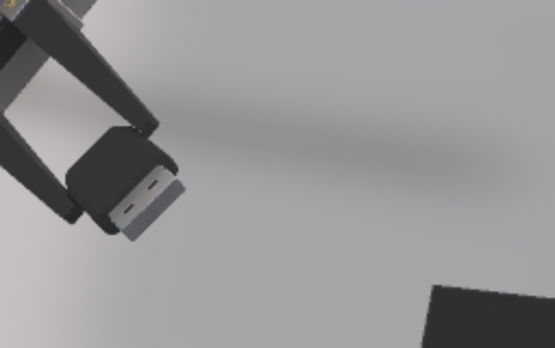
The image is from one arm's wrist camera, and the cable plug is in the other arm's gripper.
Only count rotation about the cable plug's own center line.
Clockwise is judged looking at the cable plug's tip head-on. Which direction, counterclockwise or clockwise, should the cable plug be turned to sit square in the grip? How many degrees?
6° counterclockwise
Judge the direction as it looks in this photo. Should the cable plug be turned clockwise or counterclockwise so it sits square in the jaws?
Counterclockwise
